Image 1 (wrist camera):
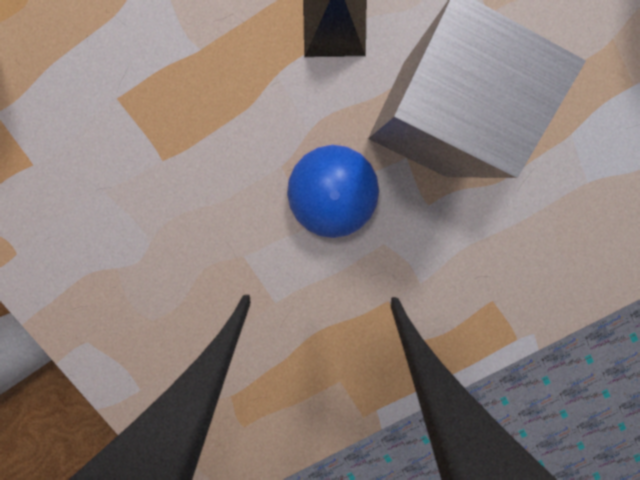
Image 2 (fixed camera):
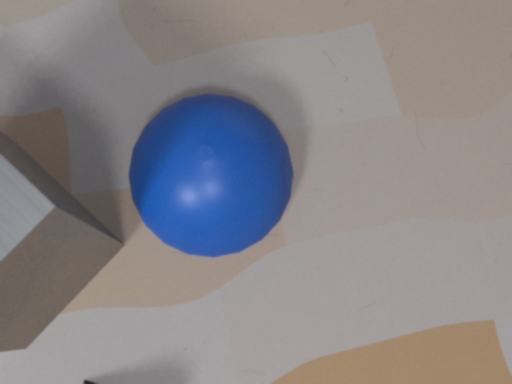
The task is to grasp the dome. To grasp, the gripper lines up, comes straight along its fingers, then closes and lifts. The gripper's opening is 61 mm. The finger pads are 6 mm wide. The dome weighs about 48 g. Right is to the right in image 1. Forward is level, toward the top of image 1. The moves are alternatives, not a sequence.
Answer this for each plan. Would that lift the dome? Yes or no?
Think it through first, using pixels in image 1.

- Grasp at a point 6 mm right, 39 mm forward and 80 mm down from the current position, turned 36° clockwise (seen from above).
Open fingertips: (293, 169) and (366, 224)
Their height above the table: 24 mm
Way in: clear.
The fingers overlap it by 10 mm from their tips.
They meet a corner or a slope.
That's too steep for friction to hold.
Answer: No

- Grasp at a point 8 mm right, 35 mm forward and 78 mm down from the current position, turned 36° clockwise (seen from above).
Open fingertips: (295, 174) and (368, 230)
Their height above the table: 25 mm
Way in: clear.
The fingers overlap it by 8 mm from their tips.
They meet a corner or a slope.
That's too steep for friction to hold.
Answer: No
